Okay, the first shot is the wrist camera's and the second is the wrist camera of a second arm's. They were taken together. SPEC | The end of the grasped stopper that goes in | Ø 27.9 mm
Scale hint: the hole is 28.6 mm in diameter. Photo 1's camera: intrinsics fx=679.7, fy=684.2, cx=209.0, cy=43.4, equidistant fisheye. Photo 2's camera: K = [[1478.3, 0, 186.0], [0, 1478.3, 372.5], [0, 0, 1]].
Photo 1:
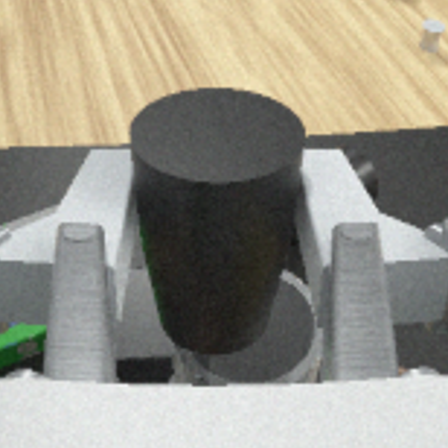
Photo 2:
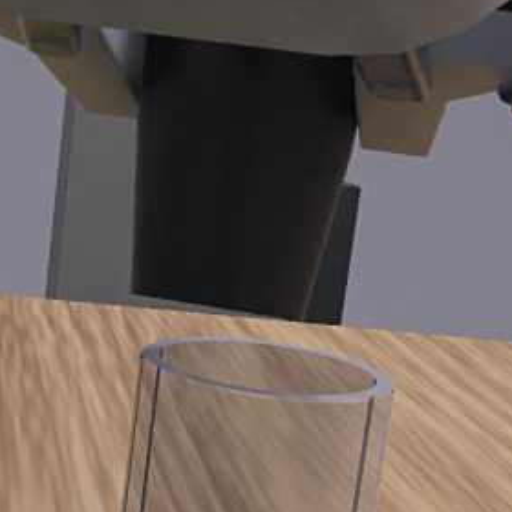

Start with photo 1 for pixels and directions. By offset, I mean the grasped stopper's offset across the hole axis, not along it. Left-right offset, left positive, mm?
7.3 mm

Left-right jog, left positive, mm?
-7.3 mm

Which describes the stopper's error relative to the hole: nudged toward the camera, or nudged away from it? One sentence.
It's nudged toward the camera.

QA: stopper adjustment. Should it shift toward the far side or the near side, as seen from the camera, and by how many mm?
Far side, 1.9 mm

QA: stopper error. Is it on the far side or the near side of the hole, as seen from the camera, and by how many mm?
Near side, 1.9 mm

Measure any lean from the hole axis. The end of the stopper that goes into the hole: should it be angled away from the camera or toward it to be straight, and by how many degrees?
Away from the camera, 11°

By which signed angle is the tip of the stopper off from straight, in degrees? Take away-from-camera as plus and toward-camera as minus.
-11°
